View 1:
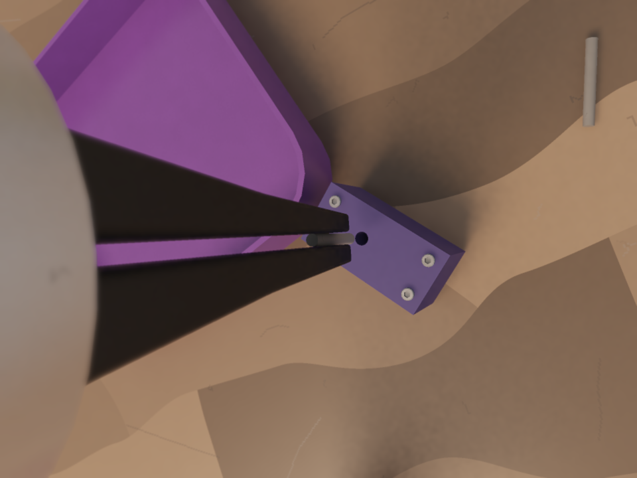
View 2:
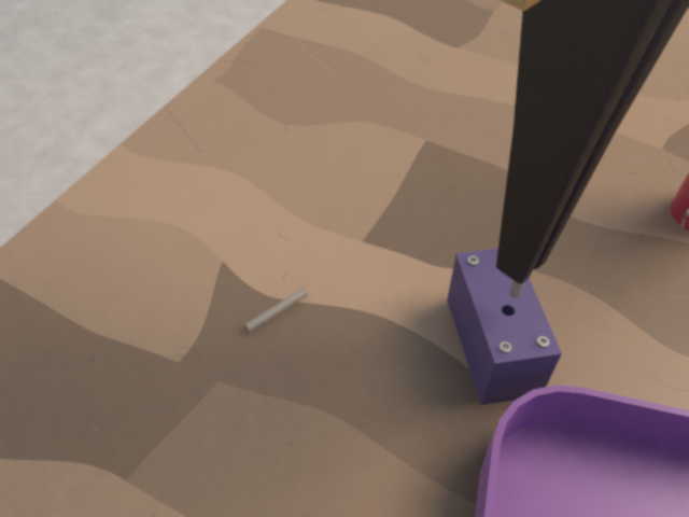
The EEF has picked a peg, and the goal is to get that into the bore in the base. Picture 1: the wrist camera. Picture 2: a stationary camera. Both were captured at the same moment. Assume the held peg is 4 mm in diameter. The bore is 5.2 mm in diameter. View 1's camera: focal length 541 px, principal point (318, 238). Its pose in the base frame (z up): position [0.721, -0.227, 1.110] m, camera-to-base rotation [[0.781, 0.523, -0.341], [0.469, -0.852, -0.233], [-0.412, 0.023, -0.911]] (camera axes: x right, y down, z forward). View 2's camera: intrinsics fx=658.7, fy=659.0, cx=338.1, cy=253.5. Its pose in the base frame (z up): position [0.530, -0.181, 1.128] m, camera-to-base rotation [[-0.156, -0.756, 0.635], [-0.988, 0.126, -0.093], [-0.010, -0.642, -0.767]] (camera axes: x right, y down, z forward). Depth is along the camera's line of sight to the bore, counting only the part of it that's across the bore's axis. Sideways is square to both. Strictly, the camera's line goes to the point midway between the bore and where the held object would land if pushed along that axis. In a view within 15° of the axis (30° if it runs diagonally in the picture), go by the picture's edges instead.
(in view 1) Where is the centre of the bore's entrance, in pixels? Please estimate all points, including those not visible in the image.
(361, 238)
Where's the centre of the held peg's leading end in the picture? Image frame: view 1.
(349, 238)
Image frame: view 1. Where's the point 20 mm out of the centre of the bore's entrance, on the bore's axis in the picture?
(341, 239)
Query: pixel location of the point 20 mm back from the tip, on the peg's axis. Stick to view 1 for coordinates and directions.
(327, 239)
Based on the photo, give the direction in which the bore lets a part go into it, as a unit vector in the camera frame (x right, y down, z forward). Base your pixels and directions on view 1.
[0.41, -0.02, 0.91]
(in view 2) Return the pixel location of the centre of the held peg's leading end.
(514, 294)
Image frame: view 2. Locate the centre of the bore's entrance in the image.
(508, 310)
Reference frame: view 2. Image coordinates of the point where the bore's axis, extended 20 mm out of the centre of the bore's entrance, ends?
(518, 278)
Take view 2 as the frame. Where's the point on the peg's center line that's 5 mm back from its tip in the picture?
(517, 285)
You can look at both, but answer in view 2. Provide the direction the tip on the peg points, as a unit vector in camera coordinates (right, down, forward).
[0.02, 0.64, 0.77]
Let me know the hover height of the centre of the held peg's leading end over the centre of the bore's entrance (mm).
11.4 mm
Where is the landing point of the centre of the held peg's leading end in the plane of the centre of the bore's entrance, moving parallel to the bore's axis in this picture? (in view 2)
(508, 311)
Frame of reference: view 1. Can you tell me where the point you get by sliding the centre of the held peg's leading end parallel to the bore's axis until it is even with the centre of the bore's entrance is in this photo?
(360, 238)
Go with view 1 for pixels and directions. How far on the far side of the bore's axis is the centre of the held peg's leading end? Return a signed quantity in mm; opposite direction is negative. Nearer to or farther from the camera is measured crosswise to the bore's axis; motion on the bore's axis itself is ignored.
+0.5
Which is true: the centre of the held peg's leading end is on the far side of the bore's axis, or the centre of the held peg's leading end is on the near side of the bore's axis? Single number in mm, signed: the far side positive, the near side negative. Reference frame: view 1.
+0.5
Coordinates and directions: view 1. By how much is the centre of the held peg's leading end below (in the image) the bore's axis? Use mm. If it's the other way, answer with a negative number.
-0.2
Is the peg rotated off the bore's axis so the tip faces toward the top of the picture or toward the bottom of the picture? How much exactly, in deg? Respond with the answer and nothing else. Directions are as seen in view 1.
down, 0.5°
